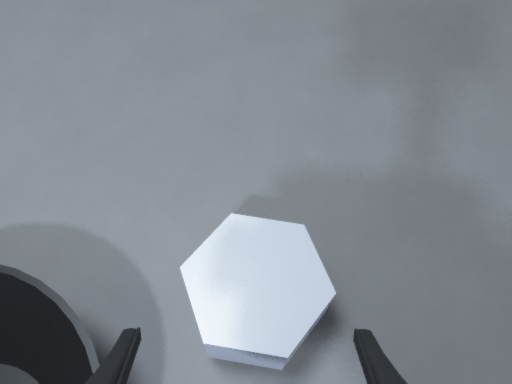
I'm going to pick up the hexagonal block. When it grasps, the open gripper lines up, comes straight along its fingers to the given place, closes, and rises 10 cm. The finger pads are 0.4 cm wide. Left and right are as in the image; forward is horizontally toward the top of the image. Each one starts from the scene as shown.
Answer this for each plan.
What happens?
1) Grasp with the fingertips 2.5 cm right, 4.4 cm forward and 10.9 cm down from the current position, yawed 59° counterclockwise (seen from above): A finger hits the hexagonal block on the way in.
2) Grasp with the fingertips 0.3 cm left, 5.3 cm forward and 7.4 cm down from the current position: The fingers miss it, and close on air.
